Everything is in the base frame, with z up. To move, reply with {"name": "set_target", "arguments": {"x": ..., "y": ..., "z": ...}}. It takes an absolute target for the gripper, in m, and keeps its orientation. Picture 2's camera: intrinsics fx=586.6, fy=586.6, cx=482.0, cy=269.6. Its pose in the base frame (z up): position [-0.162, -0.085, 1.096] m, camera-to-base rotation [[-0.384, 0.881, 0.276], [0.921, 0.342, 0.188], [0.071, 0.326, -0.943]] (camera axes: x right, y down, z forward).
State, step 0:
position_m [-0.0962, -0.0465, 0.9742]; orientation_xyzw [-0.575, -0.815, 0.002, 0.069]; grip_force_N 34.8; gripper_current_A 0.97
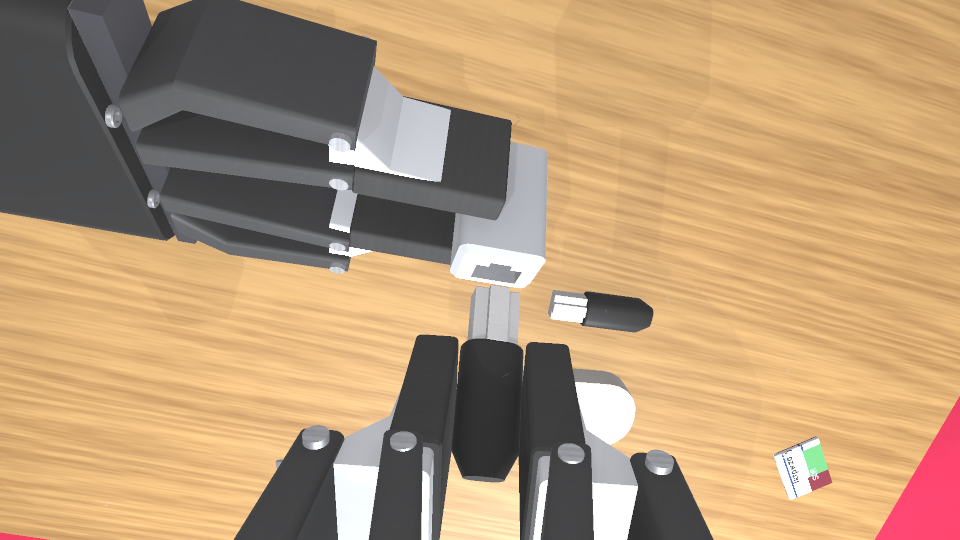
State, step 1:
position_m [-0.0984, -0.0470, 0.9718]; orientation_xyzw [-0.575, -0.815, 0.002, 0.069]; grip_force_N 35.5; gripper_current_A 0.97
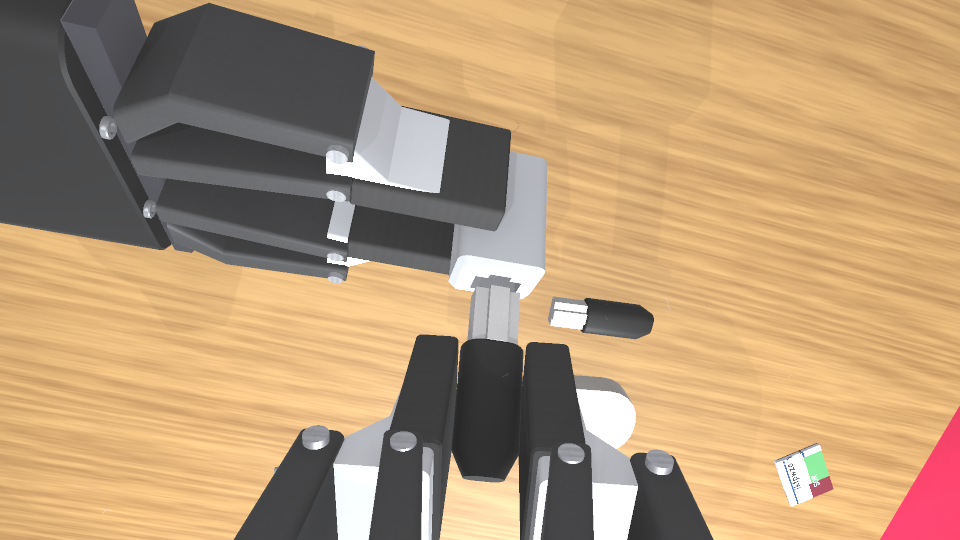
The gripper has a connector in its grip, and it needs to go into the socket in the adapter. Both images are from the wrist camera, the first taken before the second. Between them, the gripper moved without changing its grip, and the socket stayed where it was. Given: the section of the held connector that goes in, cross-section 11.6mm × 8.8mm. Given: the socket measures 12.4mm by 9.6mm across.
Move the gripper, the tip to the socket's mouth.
{"name": "set_target", "arguments": {"x": -0.1001, "y": -0.0476, "z": 0.9703}}

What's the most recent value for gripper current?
0.97 A
